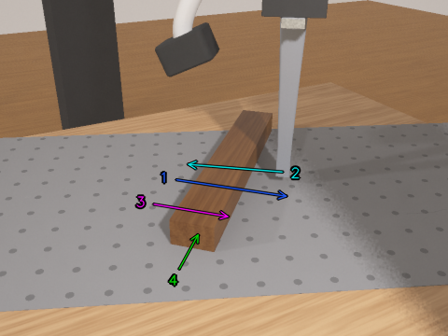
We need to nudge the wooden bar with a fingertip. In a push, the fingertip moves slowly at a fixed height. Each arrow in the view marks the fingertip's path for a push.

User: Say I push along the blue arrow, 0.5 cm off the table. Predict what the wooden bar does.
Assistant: It slides, and turns counterclockwise by about 35° (seen from above).

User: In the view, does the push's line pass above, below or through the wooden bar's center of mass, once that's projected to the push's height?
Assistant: Below it

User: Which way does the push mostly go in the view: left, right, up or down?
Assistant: right

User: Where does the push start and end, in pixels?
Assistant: From (176, 179) to (286, 196)
